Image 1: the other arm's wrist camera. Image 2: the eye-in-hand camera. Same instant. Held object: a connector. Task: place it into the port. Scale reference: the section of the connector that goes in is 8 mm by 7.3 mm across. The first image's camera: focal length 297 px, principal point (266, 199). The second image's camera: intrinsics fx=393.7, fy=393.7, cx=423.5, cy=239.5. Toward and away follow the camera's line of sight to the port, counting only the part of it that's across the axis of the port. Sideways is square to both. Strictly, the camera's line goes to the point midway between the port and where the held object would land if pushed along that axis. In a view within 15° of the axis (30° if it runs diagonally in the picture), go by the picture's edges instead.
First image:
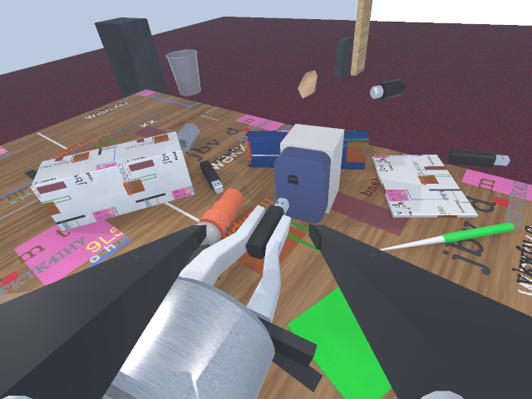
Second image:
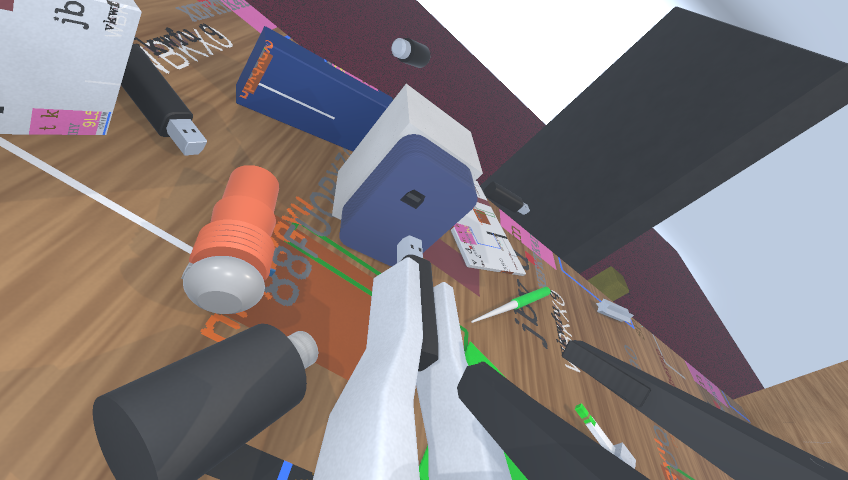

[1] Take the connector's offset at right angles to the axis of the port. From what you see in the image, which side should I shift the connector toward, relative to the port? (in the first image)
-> The left
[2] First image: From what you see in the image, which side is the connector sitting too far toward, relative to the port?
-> The right
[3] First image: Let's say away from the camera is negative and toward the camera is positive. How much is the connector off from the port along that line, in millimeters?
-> -4.0 mm
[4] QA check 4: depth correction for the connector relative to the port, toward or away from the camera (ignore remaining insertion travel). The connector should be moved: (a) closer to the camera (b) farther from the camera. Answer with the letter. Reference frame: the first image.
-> a
